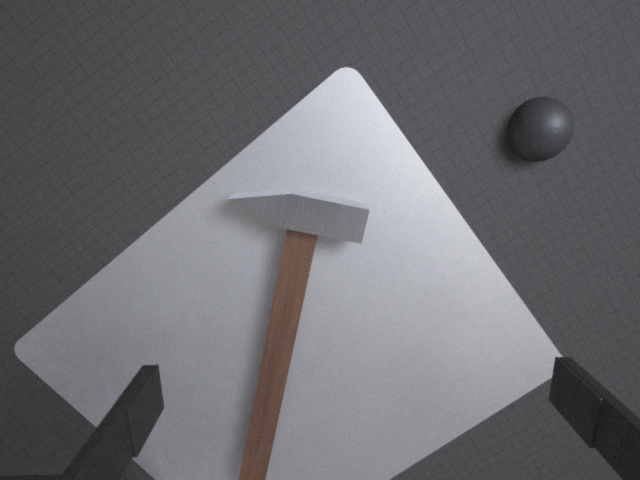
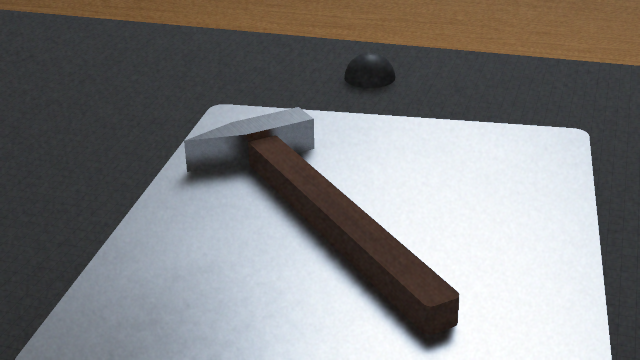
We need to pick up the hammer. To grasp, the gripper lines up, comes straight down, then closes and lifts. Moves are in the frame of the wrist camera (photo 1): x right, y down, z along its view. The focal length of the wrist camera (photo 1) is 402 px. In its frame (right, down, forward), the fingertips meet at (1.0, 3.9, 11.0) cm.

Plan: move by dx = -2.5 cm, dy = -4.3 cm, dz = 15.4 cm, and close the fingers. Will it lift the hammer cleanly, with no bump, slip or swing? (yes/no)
yes

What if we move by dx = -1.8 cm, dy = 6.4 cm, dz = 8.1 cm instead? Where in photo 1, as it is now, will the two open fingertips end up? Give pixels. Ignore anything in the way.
(190, 459) and (416, 455)

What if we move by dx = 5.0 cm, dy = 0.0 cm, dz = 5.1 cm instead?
(337, 339) and (603, 334)

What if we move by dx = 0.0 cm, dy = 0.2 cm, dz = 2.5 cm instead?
(190, 366) and (508, 360)

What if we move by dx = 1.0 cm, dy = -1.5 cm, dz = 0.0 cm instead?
(197, 329) and (586, 322)
